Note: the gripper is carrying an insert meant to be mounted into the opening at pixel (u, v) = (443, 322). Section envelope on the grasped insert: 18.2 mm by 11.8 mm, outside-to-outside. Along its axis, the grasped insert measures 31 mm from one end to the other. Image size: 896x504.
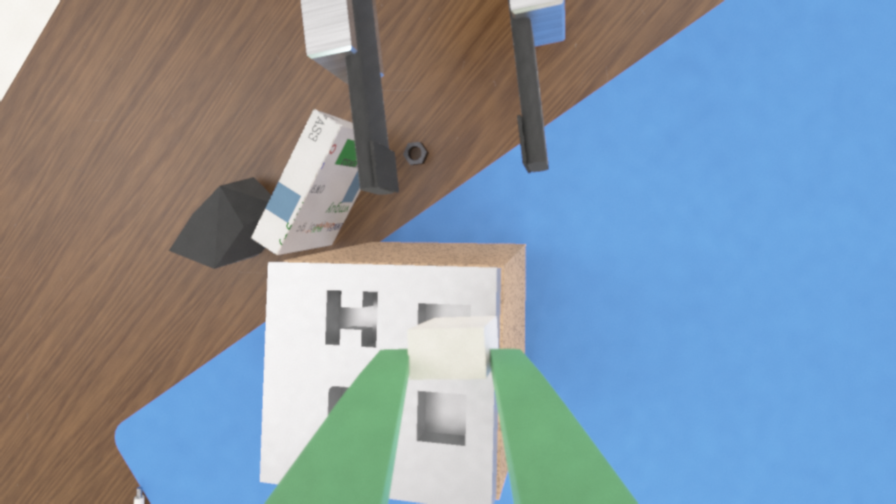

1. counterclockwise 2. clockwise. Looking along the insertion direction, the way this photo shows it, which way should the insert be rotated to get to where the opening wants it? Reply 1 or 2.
2
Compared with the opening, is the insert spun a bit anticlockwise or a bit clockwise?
anticlockwise
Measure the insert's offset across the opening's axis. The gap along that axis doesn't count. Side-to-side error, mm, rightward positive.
17.0 mm
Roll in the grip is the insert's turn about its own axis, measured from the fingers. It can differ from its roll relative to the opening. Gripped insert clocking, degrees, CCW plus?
+2.6°
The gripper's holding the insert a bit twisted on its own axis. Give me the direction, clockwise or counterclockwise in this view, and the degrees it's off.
Counterclockwise, 2.6°
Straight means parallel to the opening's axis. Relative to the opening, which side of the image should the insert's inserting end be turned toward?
Right
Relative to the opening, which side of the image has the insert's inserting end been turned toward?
Left
